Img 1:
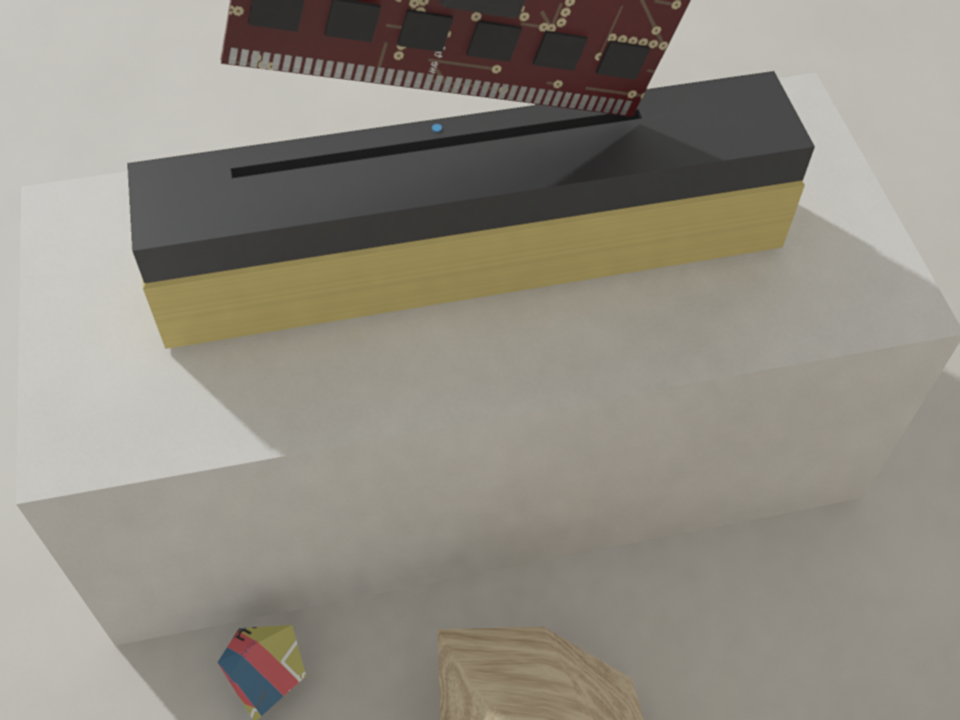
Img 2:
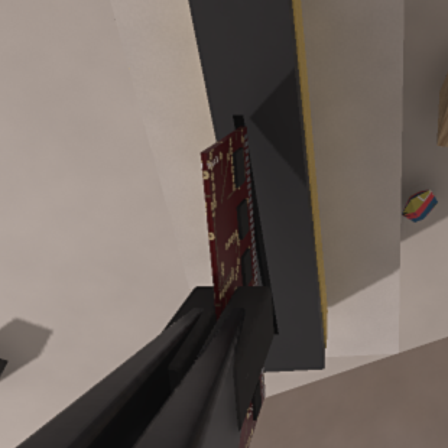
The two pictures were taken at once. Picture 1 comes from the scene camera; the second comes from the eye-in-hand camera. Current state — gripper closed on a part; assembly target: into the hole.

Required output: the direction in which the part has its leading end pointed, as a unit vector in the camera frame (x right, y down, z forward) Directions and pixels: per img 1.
[-0.30, 0.63, 0.71]
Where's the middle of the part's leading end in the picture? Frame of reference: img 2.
[254, 270]
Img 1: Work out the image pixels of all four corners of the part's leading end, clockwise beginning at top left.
[231, 60], [621, 111], [623, 116], [231, 66]
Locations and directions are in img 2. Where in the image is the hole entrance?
[258, 240]
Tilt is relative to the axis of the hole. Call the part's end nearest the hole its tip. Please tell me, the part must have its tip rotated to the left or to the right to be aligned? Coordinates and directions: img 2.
To the left.
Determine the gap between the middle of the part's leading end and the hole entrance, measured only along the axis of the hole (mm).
14.8 mm
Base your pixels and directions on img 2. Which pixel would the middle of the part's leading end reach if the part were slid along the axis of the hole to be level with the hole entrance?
[260, 240]
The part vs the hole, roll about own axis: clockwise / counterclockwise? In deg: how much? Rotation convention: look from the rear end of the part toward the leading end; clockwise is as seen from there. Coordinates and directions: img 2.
clockwise, 1°
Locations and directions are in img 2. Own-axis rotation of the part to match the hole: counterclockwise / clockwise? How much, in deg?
counterclockwise, 1°
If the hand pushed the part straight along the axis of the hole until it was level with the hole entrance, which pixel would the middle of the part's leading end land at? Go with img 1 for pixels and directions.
[441, 144]
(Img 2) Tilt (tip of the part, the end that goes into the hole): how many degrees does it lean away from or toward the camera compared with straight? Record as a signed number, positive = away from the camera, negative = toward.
16°
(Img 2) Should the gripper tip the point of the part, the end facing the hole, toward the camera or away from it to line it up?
Toward the camera
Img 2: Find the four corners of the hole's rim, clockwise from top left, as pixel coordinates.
[232, 117], [243, 117], [278, 332], [270, 333]
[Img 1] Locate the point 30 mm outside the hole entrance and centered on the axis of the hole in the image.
[438, 27]
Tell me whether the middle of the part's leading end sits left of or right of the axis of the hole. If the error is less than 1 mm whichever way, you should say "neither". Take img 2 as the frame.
neither
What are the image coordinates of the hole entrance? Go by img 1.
[440, 142]
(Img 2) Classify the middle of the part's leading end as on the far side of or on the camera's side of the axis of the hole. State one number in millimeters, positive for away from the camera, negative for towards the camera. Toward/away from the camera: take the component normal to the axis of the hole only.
-0.1
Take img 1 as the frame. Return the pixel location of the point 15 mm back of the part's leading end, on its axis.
[461, 26]
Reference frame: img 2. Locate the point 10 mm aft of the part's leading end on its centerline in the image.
[246, 284]
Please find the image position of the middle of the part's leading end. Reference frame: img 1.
[440, 90]
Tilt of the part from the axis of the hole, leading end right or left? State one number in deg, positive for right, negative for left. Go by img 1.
-17
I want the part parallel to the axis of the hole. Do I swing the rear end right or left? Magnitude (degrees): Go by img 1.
left, 17°
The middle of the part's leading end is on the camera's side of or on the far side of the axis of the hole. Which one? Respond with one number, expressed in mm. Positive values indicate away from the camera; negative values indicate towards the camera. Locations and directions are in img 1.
-0.4
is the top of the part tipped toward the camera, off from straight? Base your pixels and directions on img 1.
no
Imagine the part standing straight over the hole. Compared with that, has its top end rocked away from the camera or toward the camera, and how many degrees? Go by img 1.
Away from the camera, 6 degrees.
